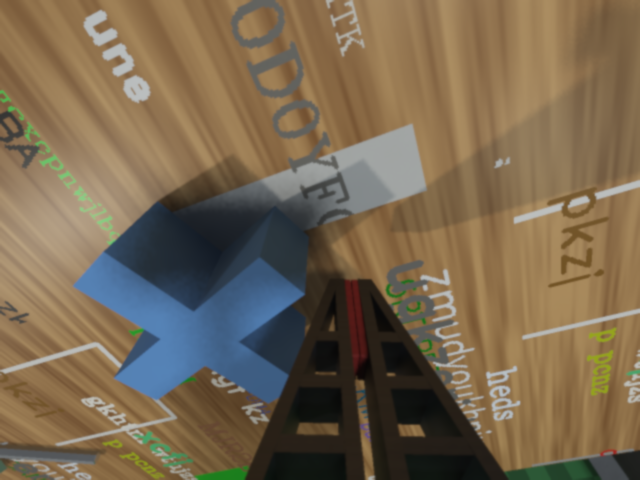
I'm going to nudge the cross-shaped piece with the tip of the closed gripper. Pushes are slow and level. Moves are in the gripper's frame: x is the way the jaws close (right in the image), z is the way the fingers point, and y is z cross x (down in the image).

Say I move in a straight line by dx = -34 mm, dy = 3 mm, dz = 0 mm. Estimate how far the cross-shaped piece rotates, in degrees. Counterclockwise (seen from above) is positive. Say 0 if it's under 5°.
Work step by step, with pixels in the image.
The push goes from [349, 290] to [240, 296].
In the image, it goes mostly left.
The center of mass is at [214, 305]. Projected to the push's height, it's at [207, 322].
The push's line passes above the center of mass.
Pushing left, above the center of mass, turns it counterclockwise.
Answer: 25
